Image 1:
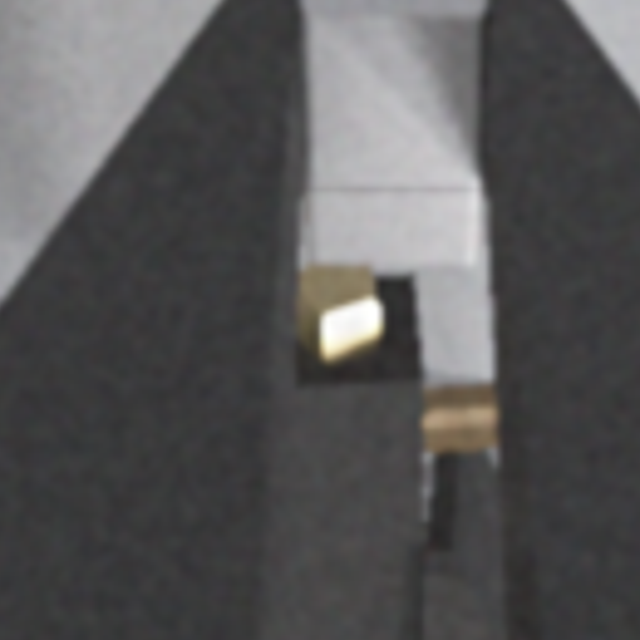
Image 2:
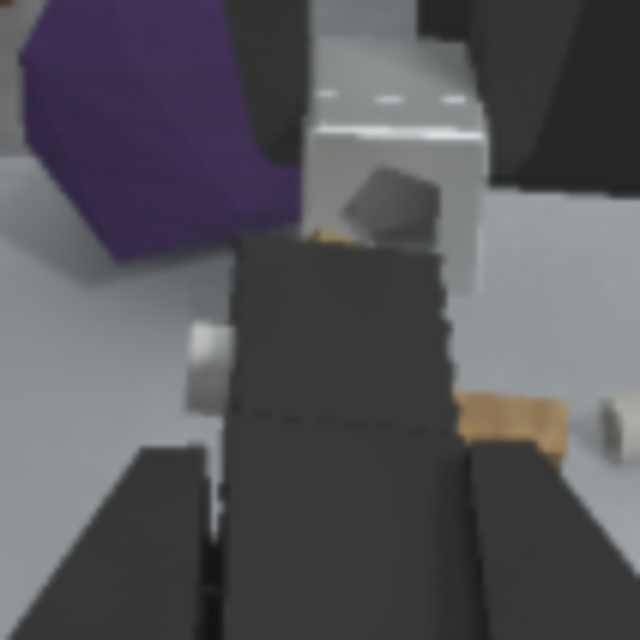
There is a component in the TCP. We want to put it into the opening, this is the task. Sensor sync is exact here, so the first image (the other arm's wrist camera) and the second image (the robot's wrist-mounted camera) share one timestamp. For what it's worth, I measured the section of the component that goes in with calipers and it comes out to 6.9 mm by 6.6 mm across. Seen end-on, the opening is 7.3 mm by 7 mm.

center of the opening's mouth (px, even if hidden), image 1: (393, 207)
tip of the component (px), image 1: (335, 280)
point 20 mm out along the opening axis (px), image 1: (393, 383)
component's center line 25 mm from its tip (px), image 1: (344, 456)
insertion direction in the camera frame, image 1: [0.00, -0.74, -0.67]
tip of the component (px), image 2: (329, 272)
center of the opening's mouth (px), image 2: (394, 215)
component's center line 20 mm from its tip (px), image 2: (335, 417)
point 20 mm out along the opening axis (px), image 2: (403, 318)
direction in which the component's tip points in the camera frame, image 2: [-0.03, -0.55, 0.84]
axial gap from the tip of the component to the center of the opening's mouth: 9.0 mm
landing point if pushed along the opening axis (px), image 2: (328, 228)
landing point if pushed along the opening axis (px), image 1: (333, 197)

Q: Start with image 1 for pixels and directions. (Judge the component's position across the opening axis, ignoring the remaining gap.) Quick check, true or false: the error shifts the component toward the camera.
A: False

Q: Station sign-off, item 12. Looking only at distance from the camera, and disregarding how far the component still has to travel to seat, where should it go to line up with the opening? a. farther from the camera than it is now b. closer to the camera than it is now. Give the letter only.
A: b

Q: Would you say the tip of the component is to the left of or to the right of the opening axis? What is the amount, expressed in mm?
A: 4.5 mm left

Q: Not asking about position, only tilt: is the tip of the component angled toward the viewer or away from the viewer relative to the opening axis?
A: toward

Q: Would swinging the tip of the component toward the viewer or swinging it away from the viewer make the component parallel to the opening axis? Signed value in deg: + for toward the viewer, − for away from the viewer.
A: -6

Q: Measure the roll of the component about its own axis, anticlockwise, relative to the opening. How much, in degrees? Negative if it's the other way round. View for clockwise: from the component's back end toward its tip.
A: -4

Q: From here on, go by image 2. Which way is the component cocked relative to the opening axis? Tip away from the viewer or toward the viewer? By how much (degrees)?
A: 6° toward

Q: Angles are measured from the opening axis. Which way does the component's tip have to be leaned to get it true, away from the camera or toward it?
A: Away
